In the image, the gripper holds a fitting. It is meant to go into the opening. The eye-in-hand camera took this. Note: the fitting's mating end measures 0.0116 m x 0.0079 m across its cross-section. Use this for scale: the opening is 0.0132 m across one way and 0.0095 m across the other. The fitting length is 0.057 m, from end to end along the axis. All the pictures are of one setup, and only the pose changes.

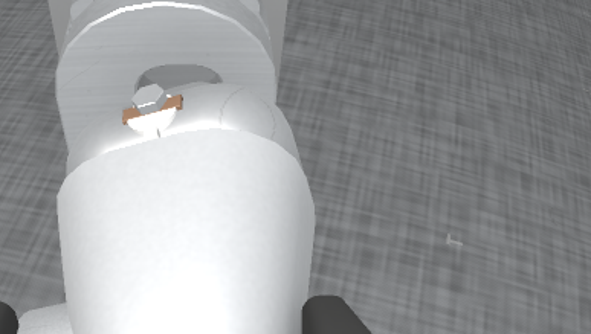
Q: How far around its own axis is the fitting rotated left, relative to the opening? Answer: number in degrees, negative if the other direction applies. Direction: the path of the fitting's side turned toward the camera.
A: +18
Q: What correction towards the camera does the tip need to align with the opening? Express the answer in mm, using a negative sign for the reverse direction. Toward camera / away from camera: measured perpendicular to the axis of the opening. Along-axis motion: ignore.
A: -1.1

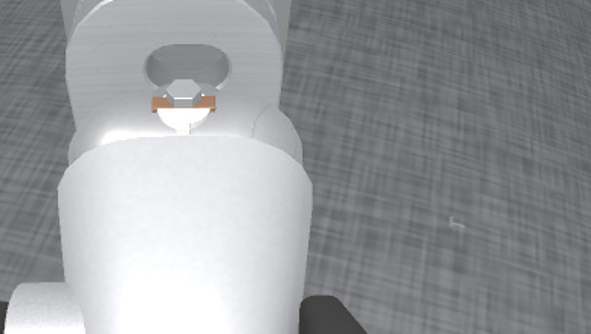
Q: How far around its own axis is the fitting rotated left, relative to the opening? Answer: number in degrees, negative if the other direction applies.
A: 0
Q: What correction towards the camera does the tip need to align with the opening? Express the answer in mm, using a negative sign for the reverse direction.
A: -0.2
